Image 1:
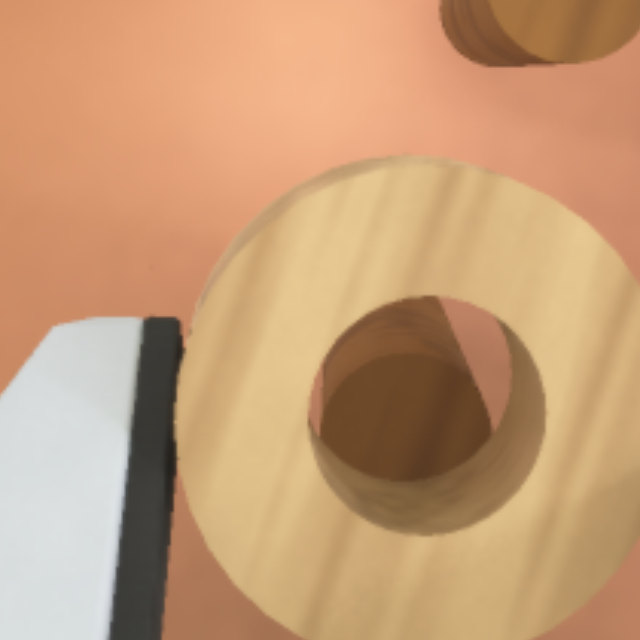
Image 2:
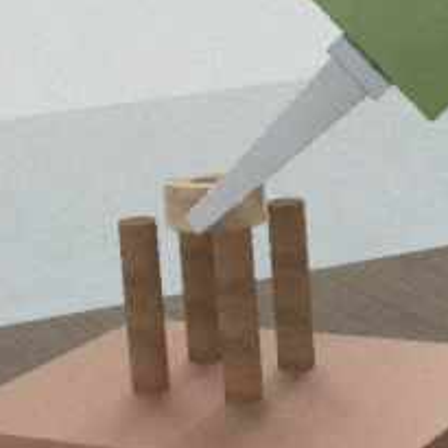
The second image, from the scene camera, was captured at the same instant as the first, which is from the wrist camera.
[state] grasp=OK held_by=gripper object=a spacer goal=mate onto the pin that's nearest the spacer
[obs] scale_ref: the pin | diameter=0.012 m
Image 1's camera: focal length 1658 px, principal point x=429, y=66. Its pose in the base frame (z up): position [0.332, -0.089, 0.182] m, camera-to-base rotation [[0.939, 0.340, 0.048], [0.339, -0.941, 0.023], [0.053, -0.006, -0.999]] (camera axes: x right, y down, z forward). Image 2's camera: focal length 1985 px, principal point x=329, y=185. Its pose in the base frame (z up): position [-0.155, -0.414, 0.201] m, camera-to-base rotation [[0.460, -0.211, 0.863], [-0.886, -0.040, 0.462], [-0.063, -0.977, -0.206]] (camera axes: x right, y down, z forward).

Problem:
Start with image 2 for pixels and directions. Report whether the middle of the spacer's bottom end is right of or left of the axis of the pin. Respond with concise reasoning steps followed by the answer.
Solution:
Leading end at x=216, y=223, pin at x=231, y=226
Gap along the axis ≈ 1.0 mm
Pushed straight on, it lands at x=216, y=226
Its miss has a component of 14.9 px left
Scale that way ≈ 3.32 px/mm
Offset = 14.9 / 3.32 = 4.5 mm
Answer: Left
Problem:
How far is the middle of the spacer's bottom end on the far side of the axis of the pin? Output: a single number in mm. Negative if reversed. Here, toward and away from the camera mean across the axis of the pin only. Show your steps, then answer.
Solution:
Image 2: leading end at x=216, y=223, pin at x=231, y=226
Image 1: leading end at x=406, y=375, pin at x=406, y=439
Let g be the gap along the axis, d the offset away from image 2's camera, and s the offset to the right in image 2
s ≈ -4.5 mm
In image 2 it looks 1.2 mm out along the axis: 0.97 g + 0.22 d = 1.2
In image 1 it looks 0.8 mm across the axis (right is positive): 1.0 d + 0.03 s = 0.8
Solving: g = 1.0 mm, d = 0.9 mm
Answer: 0.9
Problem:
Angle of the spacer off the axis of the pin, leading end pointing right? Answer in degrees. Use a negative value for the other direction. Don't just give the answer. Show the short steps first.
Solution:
Leading end at x=216, y=223
10 mm back along its center line: x=214, y=190
If it were straight, that would be at x=213, y=191
The difference has a component of 0.4 px right
At about 3.33 px/mm, that's 0.4 / 3.33 = 0.1 mm
Its back end leans asin(0.1 / 10) = 1° that way, so its leading end points left
Answer: -1
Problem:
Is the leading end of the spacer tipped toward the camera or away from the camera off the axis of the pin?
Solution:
Toward
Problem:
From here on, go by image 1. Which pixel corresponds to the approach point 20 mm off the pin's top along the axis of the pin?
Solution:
x=419, y=516
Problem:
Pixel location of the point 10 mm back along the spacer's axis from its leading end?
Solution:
x=422, y=404
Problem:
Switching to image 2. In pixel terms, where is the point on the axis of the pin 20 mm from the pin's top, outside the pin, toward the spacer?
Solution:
x=226, y=161
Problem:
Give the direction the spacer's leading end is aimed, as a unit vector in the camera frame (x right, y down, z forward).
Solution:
[0.05, 0.99, 0.15]
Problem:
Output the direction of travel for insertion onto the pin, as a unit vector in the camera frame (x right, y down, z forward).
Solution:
[0.06, 0.98, 0.21]
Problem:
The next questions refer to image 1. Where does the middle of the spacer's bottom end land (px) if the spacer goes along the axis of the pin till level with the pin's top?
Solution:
x=406, y=373
